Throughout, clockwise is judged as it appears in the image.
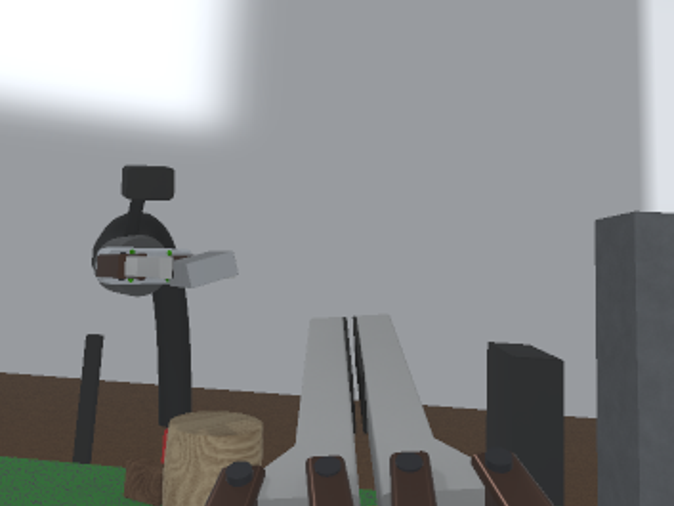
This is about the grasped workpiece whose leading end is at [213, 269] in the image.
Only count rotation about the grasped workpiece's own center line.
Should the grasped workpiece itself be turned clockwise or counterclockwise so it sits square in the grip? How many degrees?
16° clockwise

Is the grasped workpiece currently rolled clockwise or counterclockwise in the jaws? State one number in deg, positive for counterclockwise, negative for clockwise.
16
